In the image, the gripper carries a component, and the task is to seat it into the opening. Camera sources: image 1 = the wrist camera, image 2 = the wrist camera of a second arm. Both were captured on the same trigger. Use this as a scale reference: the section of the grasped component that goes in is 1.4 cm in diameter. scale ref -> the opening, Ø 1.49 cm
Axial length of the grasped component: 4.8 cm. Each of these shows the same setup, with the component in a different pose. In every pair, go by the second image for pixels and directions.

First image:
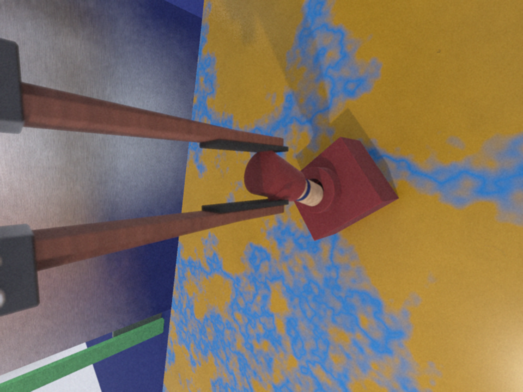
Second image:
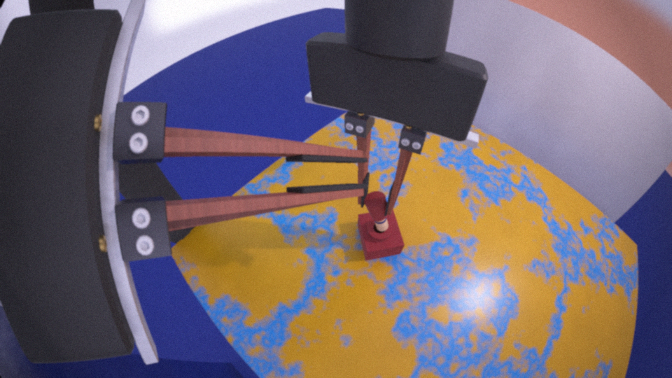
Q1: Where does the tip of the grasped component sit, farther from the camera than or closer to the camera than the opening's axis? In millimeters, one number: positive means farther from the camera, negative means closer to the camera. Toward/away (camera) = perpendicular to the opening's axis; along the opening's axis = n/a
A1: 1
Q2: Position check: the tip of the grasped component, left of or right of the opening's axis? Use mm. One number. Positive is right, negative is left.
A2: 3
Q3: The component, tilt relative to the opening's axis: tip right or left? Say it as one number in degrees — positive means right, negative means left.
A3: 17
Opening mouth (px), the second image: [379, 227]
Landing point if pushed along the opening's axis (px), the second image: [382, 227]
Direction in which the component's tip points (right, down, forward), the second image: [0.29, 0.68, 0.67]

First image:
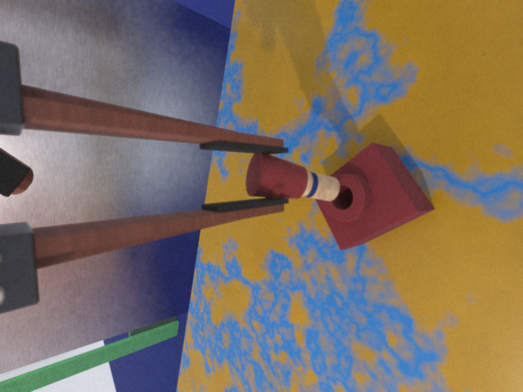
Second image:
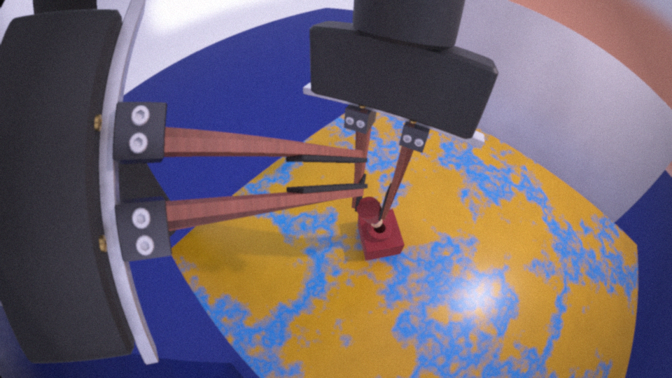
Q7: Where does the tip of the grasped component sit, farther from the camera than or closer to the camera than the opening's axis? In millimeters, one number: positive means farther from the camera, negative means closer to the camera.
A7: 1
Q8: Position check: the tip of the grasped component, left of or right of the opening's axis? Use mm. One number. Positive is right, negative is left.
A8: -5
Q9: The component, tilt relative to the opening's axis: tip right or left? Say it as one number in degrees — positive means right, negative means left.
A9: 12
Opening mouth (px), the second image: [379, 227]
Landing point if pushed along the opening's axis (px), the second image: [375, 226]
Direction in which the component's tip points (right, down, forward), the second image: [0.30, 0.39, 0.87]

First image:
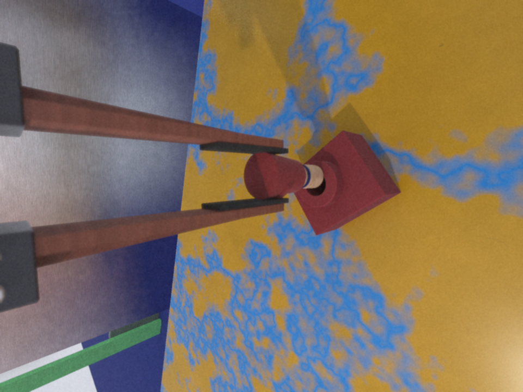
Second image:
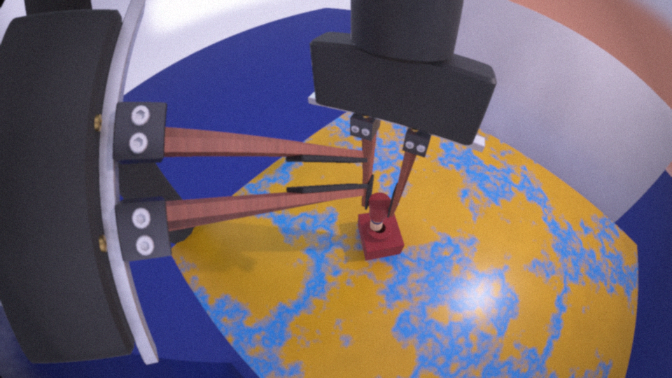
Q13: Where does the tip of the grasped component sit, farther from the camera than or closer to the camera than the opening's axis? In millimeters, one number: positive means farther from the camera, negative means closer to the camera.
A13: 1
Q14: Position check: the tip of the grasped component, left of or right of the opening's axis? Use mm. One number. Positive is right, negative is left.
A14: -5
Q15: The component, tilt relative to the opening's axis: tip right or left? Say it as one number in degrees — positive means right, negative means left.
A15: 1
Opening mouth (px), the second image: [379, 227]
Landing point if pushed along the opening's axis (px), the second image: [375, 226]
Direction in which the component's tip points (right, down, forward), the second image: [0.03, 0.63, 0.78]

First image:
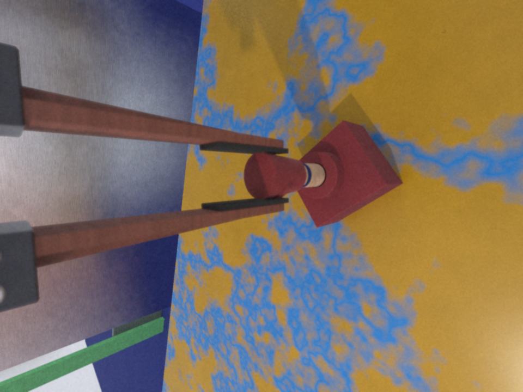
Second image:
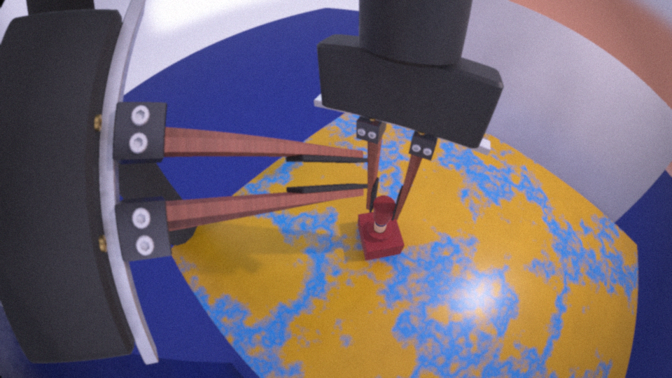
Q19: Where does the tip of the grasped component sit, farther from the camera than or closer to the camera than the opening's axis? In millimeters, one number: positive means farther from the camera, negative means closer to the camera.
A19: 0
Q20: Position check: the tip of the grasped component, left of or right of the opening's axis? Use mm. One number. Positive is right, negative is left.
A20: 0
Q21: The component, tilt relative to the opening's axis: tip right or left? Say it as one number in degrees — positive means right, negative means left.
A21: 0
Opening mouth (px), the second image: [379, 227]
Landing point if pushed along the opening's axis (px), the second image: [379, 227]
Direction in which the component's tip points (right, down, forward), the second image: [0.03, 0.61, 0.79]

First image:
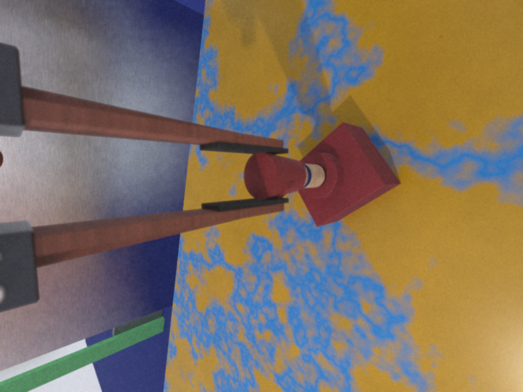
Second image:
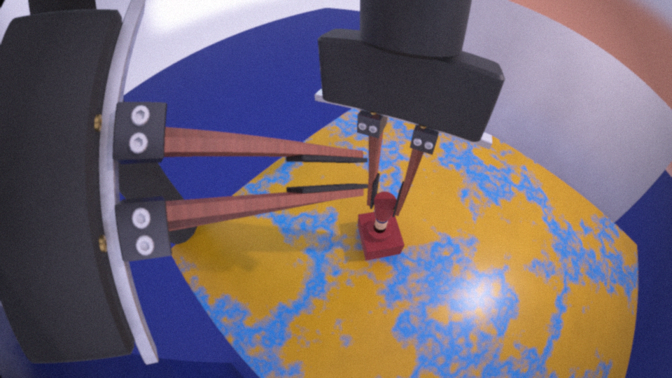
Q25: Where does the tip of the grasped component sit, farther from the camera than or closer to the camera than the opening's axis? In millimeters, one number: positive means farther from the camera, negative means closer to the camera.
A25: 2
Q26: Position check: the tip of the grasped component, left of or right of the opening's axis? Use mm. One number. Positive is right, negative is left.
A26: 1
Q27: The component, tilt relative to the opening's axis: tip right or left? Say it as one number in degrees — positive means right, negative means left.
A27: 1
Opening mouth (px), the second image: [379, 227]
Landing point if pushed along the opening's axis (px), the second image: [380, 226]
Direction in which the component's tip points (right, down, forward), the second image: [0.03, 0.61, 0.79]
